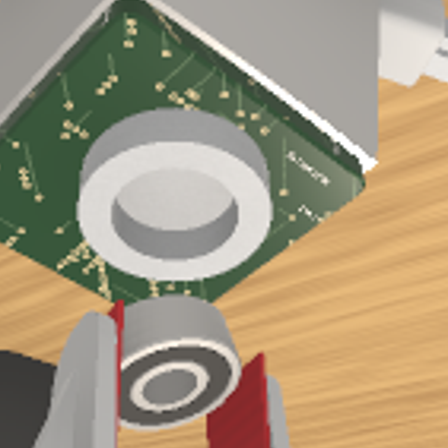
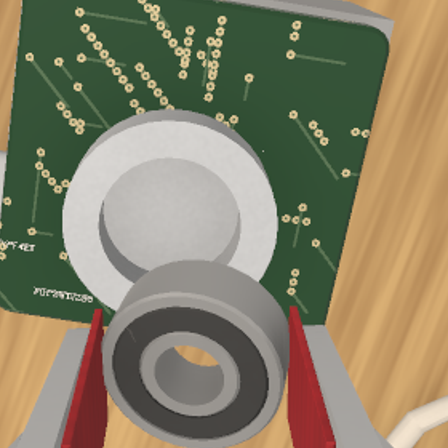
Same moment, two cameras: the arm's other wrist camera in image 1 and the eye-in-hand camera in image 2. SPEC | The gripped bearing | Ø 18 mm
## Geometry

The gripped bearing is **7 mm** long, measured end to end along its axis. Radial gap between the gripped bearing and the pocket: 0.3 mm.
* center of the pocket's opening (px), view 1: [174, 216]
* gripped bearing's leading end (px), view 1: [156, 345]
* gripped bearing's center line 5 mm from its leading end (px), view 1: [166, 376]
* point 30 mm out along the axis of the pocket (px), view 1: [173, 380]
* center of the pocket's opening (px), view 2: [169, 227]
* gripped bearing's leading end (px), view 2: [203, 337]
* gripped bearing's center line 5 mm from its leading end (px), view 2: [192, 366]
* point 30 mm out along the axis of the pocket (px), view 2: [163, 324]
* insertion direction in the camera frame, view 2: [0.02, -0.32, 0.95]
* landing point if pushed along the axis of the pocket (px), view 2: [200, 245]
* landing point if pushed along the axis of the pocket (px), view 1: [159, 194]
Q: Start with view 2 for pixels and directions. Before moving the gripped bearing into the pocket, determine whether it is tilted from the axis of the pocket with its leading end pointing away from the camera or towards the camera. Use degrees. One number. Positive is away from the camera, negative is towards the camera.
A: -8
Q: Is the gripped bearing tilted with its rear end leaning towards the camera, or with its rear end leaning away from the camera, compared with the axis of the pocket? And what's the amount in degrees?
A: away, 8°
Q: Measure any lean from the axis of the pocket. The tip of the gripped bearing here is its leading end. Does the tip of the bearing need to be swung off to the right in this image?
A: No.
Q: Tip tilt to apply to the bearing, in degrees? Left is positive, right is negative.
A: +12°
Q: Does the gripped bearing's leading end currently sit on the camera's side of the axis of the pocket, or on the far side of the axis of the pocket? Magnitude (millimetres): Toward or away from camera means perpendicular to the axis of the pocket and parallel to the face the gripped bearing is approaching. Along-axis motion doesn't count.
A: far side, 2.5 mm
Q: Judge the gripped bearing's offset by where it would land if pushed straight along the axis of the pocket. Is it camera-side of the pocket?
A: No.
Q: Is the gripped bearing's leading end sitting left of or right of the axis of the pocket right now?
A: right
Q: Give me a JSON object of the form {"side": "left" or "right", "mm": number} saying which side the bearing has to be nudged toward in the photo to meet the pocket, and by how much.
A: {"side": "left", "mm": 4.0}
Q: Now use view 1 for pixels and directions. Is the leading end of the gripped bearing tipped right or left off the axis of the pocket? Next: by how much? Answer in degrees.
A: left, 15°
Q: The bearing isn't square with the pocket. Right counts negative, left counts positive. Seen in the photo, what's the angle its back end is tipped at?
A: -15°
